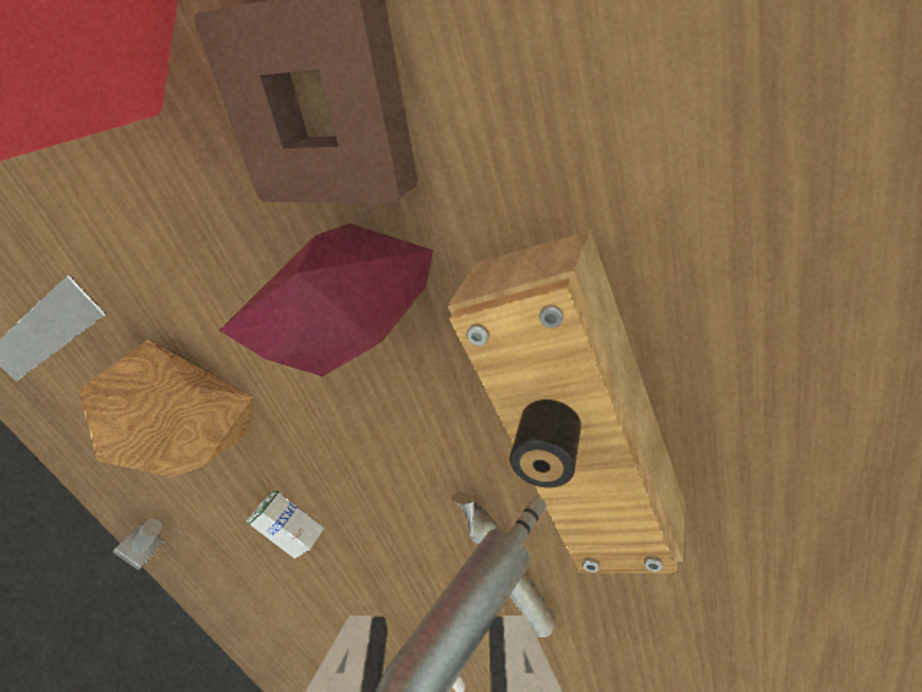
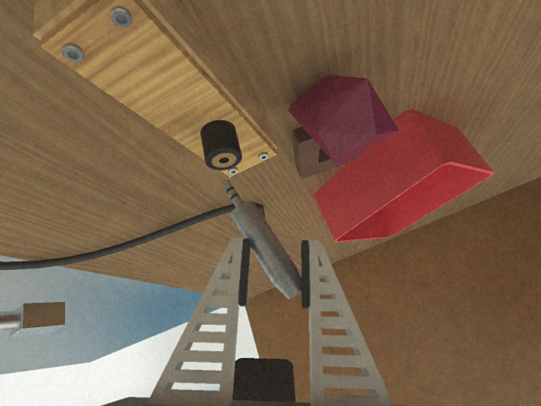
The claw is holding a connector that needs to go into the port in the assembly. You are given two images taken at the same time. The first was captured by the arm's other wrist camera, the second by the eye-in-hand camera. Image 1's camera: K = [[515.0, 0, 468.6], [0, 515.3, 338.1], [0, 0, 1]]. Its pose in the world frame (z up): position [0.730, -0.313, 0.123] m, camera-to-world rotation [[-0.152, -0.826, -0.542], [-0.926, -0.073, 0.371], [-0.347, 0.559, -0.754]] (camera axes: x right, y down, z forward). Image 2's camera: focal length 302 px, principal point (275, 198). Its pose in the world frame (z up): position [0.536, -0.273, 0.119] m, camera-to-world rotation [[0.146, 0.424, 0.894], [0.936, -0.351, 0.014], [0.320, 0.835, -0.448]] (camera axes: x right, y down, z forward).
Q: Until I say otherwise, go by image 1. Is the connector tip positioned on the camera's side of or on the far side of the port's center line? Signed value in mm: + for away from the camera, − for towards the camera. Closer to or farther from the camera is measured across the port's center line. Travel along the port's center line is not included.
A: -0.1
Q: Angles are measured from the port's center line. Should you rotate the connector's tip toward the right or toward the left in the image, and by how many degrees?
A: Toward the left, 18°
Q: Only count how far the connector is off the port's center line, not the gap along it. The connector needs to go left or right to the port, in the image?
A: Left
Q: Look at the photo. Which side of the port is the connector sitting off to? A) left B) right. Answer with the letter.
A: B
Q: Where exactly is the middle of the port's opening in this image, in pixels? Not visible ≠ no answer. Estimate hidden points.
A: (541, 466)
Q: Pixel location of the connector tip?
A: (540, 501)
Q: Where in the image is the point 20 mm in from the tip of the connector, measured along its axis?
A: (491, 572)
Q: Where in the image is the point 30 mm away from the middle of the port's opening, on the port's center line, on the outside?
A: (515, 584)
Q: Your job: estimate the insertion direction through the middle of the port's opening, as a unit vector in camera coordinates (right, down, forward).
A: [0.27, -0.54, 0.80]
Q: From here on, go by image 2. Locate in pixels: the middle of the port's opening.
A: (224, 160)
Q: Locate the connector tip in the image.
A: (225, 181)
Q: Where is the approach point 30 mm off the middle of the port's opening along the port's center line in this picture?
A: (237, 226)
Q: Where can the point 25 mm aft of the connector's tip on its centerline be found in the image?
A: (257, 232)
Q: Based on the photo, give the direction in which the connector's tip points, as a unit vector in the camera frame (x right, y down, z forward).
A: [-0.54, -0.77, 0.36]
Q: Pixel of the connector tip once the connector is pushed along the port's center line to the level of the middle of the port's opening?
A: (220, 161)
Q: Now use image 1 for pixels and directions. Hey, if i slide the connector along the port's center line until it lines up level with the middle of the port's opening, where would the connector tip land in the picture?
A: (547, 467)
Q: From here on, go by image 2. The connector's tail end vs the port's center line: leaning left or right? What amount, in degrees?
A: Right, 18°
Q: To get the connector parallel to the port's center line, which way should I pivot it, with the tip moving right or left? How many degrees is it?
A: Right, 18°
